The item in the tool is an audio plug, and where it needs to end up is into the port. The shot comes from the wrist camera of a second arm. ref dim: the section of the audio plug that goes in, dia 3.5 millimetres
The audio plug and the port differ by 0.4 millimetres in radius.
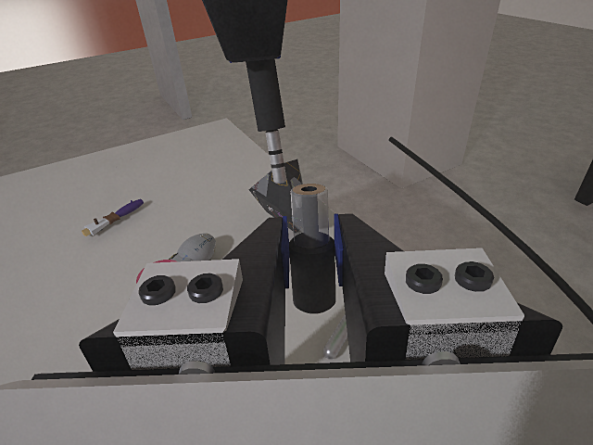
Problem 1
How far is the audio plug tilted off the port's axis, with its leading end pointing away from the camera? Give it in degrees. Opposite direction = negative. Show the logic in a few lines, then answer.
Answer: Leading end at [280, 182]
20 mm back along its center line: [267, 105]
If it were straight, that would be at [274, 104]
The difference has a component of 1.4 px away from the camera
At about 0.57 px/mm, that's 1.4 / 0.57 = 2.5 mm
Its tail end leans asin(2.5 / 20) = 7° that way, so its leading end points toward the camera
Final answer: -7
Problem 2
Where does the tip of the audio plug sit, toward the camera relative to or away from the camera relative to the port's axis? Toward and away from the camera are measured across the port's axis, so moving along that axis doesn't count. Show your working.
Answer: Leading end at [280, 182], port at [309, 189]
Gap along the axis ≈ 1.8 mm
Pushed straight in, it lands at [281, 188]
Its miss has a component of 1.9 px away from the camera
Scale that way ≈ 1.25 px/mm
Offset = 1.9 / 1.25 = 1.5 mm
Final answer: away
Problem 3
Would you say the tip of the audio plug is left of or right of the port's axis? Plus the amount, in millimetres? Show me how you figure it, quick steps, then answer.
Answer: Leading end at [280, 182], port at [309, 189]
Gap along the axis ≈ 1.8 mm
Pushed straight in, it lands at [281, 188]
Its miss has a component of 28.0 px left
Scale that way ≈ 3.76 px/mm
Offset = 28.0 / 3.76 = 7.4 mm
Final answer: left, 7.4 mm
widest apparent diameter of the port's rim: 16 px
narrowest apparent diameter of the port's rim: 5 px
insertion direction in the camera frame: [0.06, 0.91, 0.41]
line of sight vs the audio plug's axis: 79°
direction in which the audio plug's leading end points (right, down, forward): [0.15, 0.94, 0.29]
